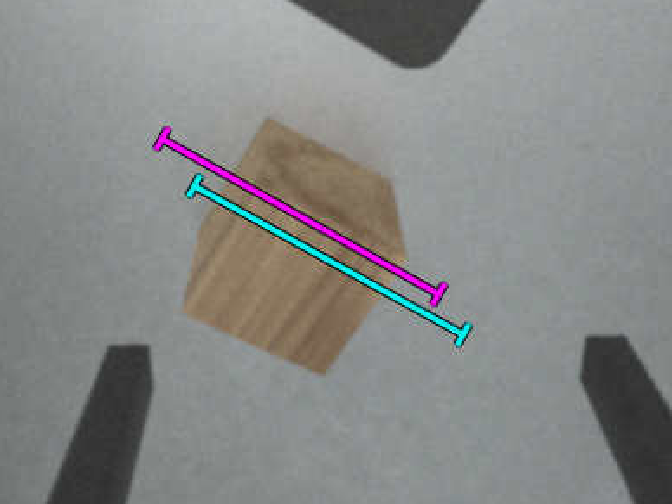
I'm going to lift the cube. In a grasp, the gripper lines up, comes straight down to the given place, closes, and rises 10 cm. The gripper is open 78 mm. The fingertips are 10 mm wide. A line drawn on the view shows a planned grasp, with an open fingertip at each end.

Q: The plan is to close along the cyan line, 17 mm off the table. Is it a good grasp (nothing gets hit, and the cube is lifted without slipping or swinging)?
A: Yes
